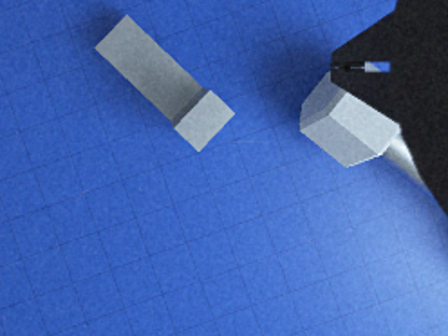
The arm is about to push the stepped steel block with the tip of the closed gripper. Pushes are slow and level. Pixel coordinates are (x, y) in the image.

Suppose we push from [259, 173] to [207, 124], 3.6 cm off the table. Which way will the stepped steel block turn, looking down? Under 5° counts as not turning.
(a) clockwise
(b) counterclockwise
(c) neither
c
